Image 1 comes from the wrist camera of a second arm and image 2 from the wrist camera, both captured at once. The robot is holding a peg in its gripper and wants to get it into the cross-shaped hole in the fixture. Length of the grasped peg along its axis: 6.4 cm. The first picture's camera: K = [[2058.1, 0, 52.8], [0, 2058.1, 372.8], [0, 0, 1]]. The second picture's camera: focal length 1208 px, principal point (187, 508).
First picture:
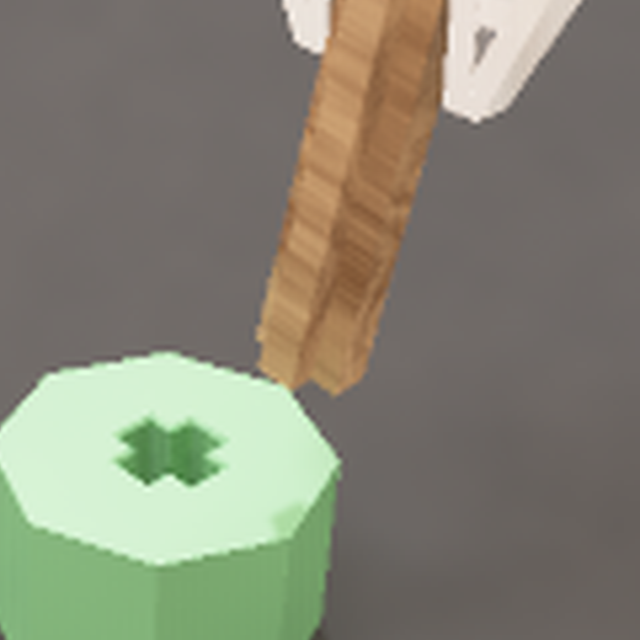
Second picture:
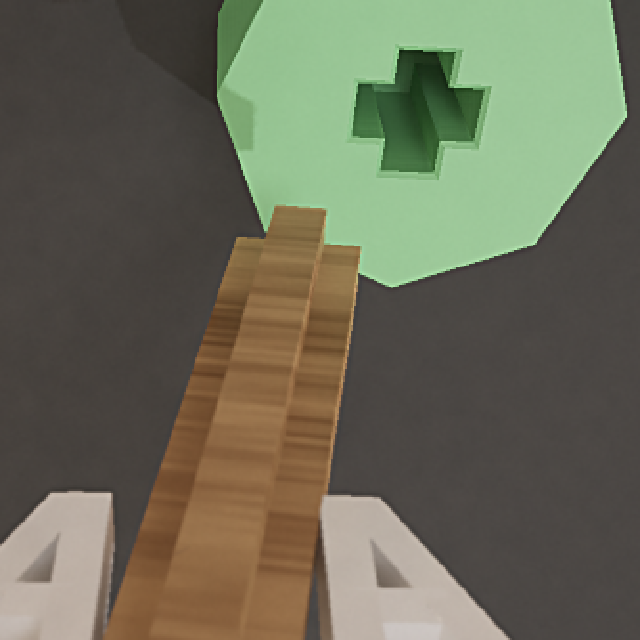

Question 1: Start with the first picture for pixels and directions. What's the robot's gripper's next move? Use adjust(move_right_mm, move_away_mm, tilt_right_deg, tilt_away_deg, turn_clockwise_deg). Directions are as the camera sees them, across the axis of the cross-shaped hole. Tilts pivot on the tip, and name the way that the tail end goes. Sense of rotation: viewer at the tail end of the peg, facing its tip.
adjust(-15.5, 1.2, -6, 6, 2)
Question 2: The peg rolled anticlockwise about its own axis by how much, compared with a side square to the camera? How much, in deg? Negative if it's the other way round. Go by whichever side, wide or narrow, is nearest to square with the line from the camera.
-32
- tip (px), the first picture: (309, 358)
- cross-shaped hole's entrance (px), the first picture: (170, 449)
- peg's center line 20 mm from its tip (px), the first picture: (344, 223)
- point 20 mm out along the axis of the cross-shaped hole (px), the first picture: (178, 312)
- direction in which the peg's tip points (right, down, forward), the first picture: [-0.11, 0.74, 0.67]
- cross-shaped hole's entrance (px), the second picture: (417, 115)
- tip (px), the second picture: (297, 264)
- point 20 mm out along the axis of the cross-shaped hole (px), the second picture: (443, 200)
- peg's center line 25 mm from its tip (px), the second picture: (264, 403)
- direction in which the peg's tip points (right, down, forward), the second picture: [0.18, -0.62, 0.76]
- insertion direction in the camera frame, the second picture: [0.03, -0.64, 0.77]
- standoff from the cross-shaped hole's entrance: 15.8 mm
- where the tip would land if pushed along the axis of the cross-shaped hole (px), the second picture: (291, 194)
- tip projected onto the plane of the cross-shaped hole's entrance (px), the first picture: (298, 466)
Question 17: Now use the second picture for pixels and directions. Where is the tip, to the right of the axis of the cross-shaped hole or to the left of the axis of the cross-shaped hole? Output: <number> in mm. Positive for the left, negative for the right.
14.6
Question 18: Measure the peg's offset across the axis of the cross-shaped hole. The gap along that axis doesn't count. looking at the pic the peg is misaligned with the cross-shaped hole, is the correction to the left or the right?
to the right
